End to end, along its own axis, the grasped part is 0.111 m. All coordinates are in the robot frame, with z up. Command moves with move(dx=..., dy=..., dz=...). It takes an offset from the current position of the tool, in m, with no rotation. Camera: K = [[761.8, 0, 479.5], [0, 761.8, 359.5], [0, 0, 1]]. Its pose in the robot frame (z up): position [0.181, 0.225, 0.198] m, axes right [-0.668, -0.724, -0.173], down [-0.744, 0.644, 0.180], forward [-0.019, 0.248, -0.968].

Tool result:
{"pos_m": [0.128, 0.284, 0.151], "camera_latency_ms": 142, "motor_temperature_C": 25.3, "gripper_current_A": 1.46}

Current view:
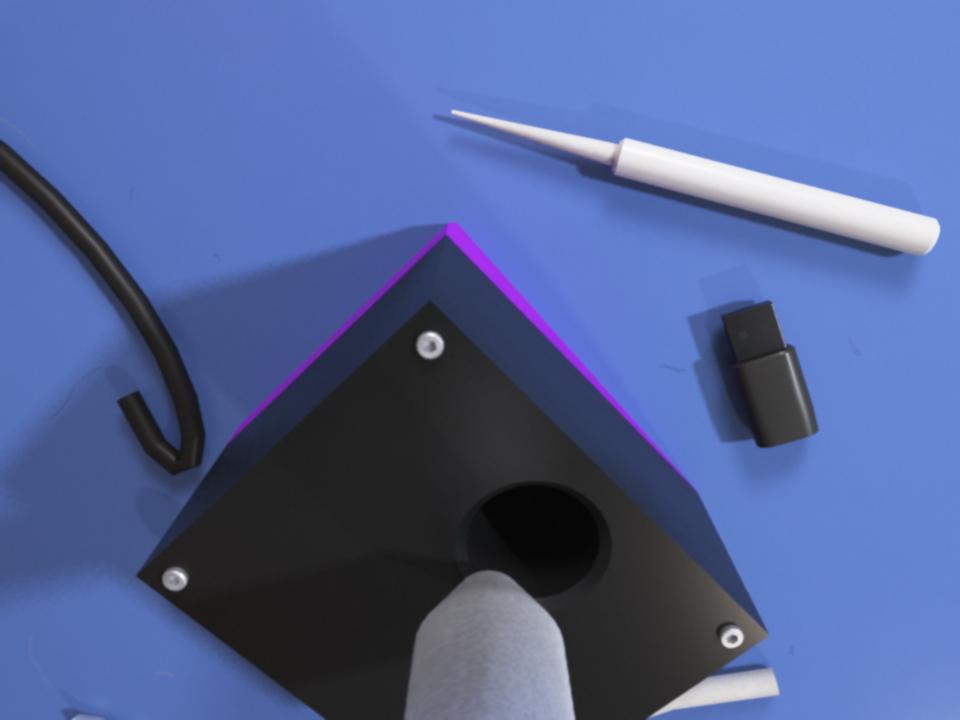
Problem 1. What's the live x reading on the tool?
0.128

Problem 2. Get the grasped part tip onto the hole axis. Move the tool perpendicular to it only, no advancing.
move(dx=-0.001, dy=-0.011, dz=0.000)
